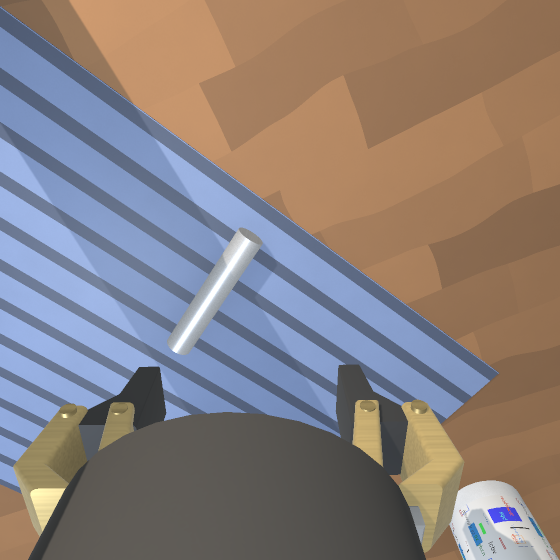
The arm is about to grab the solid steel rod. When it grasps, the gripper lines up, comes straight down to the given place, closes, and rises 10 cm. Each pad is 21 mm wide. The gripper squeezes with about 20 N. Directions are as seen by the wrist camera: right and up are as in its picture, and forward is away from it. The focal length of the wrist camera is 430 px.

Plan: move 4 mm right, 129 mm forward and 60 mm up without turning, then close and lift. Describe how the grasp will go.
A finger hits the solid steel rod on the way in.

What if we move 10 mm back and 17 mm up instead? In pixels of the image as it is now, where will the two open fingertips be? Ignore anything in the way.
(156, 347) and (342, 346)

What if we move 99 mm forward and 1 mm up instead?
(208, 345) and (314, 344)
